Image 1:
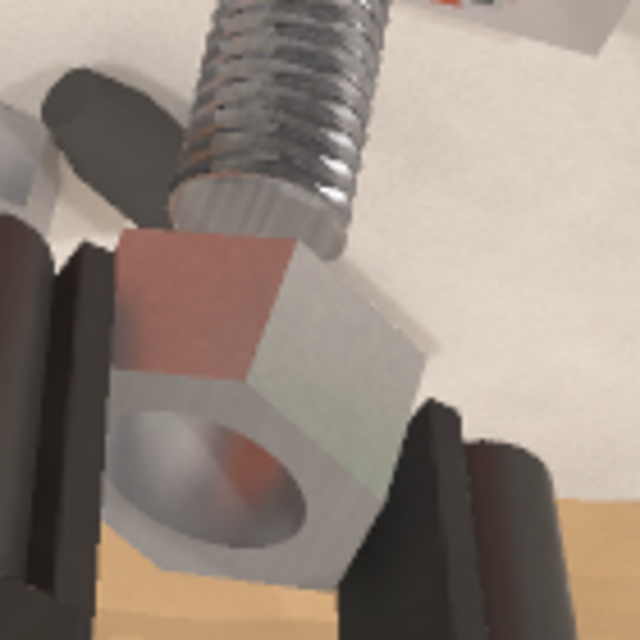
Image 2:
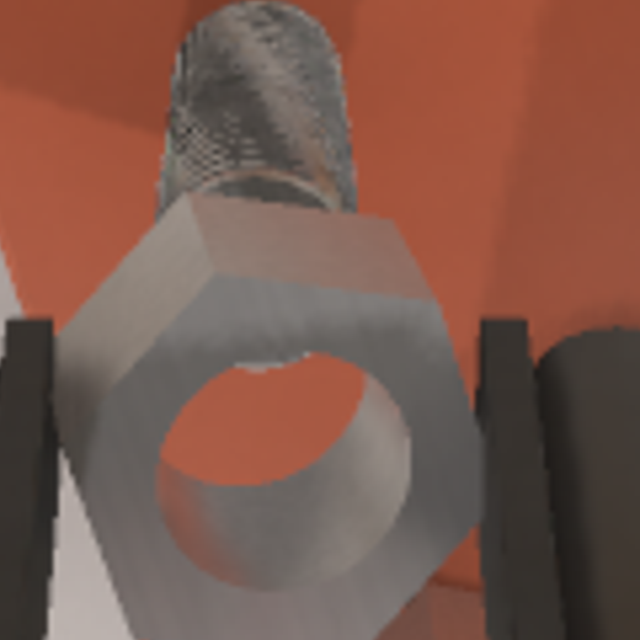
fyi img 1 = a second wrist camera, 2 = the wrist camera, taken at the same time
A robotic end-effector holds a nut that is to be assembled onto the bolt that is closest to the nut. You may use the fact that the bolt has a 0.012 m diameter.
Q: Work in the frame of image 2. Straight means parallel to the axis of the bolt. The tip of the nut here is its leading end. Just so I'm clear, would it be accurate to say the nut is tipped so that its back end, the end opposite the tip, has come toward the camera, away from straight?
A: No

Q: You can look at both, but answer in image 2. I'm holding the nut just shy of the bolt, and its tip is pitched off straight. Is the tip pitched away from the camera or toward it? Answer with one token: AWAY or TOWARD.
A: TOWARD

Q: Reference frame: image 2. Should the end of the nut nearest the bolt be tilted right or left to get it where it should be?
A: right

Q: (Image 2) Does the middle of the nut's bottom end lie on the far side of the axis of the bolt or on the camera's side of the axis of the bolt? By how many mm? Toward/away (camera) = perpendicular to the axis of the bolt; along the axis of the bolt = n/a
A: 2 mm to the far side

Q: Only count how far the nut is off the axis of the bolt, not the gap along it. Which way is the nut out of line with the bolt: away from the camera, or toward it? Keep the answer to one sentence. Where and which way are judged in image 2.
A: It is out of line away from the camera.

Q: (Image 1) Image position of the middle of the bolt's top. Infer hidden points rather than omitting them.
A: (255, 230)

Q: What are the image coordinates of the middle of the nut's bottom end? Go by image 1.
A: (254, 337)

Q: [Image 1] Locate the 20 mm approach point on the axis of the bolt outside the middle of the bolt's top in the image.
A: (190, 534)

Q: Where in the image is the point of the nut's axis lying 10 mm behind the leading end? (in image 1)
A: (201, 478)

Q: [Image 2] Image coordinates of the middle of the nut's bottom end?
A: (249, 375)

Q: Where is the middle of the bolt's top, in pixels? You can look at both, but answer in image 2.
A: (256, 272)

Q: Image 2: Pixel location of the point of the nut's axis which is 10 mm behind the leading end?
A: (284, 470)

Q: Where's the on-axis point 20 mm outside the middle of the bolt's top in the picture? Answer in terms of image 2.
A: (254, 425)

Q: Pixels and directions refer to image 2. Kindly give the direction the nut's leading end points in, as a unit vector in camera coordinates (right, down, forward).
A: [-0.18, -0.19, 0.97]

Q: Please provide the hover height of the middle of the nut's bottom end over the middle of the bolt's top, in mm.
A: 8

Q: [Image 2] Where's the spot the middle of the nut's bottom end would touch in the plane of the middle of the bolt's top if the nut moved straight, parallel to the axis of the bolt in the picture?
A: (250, 315)

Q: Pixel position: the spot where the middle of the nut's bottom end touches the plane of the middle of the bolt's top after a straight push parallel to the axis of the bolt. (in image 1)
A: (279, 218)
